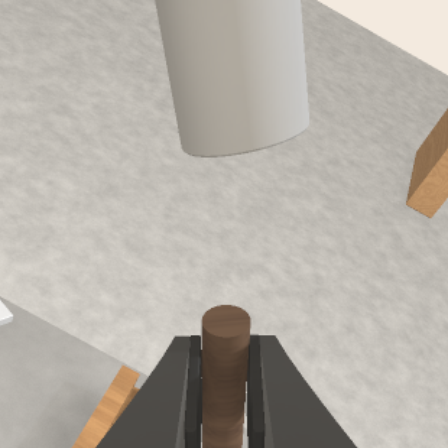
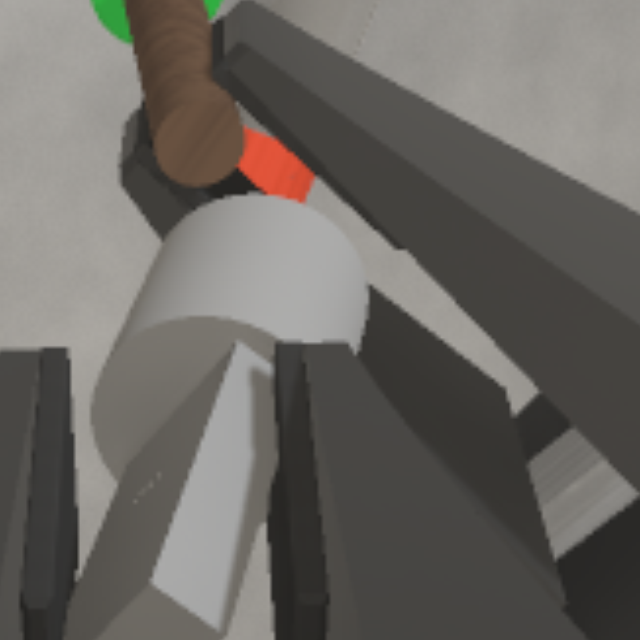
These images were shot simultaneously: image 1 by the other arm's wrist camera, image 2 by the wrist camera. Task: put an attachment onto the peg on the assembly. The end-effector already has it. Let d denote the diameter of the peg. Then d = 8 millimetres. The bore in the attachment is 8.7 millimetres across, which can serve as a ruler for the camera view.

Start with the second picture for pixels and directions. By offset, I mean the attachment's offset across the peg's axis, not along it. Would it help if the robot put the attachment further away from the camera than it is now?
Yes
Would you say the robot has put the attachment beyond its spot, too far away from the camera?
No
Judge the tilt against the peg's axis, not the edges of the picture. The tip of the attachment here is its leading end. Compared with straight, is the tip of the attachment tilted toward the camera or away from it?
The tip is tilted 6° away from the camera.
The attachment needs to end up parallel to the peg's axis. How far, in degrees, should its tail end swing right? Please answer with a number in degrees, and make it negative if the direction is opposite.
15
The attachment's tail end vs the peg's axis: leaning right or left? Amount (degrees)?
Left, 15°
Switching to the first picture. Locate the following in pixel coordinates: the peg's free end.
(226, 320)
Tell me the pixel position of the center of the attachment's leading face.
(244, 136)
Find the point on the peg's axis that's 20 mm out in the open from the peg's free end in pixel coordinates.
(229, 211)
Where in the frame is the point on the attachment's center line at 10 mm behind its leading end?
(233, 49)
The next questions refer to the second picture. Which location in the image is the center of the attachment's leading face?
(258, 295)
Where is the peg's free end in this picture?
(200, 144)
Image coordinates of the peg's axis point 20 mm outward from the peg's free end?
(226, 246)
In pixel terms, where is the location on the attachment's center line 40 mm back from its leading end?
(148, 599)
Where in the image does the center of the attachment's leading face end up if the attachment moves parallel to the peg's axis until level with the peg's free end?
(212, 130)
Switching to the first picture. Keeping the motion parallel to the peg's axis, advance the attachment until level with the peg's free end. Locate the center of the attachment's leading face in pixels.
(236, 320)
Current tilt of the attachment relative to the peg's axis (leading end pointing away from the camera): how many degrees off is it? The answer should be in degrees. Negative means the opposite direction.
-13
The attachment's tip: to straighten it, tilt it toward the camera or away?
Away, by 13°.
